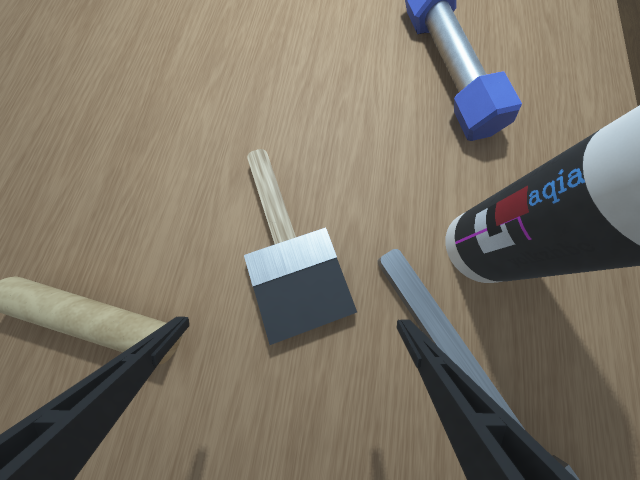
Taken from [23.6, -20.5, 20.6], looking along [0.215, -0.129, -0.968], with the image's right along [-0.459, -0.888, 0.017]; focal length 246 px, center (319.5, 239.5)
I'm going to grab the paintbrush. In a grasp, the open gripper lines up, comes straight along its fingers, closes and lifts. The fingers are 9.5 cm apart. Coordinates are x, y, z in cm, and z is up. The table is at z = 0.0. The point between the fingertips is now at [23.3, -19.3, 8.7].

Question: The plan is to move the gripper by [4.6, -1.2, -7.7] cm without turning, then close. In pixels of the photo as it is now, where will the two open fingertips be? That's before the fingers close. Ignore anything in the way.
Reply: [230, 253] and [348, 255]

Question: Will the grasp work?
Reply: Yes

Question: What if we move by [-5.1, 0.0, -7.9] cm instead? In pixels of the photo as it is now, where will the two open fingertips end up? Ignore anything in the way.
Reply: [268, 380] and [399, 381]

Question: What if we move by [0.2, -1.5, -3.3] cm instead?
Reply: [240, 301] and [398, 303]
